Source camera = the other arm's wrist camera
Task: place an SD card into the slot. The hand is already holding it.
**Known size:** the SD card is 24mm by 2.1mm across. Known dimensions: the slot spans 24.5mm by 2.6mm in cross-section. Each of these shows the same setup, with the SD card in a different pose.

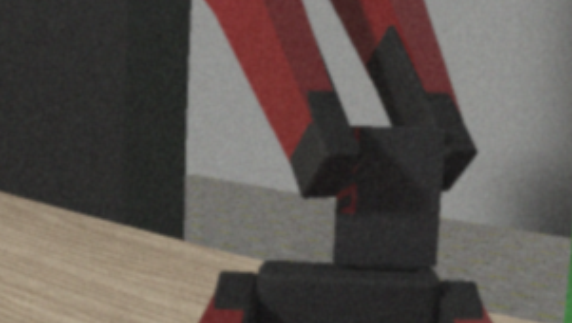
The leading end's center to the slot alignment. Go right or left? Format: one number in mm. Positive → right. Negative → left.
-4.3
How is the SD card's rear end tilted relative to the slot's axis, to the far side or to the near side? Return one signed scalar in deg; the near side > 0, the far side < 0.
0.0
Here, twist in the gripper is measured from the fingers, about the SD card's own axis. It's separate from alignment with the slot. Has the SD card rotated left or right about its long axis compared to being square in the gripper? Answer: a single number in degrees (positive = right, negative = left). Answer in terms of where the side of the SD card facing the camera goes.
-24.1
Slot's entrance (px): (365,269)
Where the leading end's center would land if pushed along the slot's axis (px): (384,270)
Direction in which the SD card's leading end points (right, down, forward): [-0.05, 0.99, 0.10]

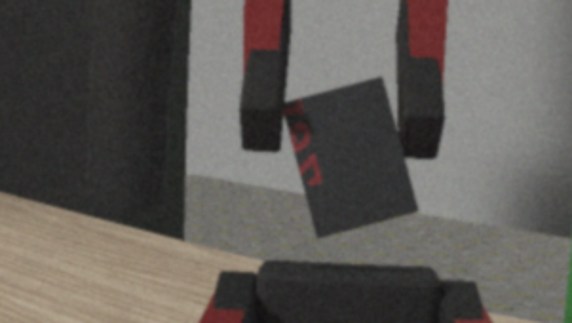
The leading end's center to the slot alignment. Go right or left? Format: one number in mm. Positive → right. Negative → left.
0.0
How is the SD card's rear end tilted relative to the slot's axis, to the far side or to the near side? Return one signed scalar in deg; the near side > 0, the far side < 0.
-8.4
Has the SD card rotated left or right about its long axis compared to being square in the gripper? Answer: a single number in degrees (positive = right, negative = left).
-1.5
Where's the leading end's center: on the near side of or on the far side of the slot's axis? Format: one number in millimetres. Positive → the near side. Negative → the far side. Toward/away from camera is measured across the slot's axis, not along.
0.2
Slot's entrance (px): (365,269)
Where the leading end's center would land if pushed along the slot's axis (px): (365,269)
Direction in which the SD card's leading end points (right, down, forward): [0.26, 0.96, -0.05]

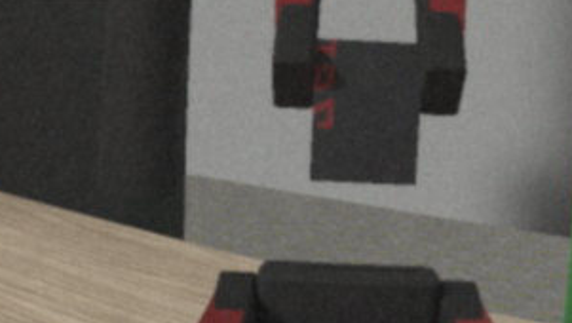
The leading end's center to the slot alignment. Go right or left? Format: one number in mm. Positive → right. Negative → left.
1.8
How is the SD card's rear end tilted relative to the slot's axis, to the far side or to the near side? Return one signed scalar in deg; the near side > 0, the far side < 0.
0.0
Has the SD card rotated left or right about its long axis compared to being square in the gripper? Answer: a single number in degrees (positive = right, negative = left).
0.0
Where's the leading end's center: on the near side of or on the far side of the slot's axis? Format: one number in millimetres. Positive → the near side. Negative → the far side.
0.6
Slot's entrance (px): (365,269)
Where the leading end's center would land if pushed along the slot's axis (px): (357,269)
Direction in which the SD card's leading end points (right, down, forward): [-0.05, 0.99, 0.10]
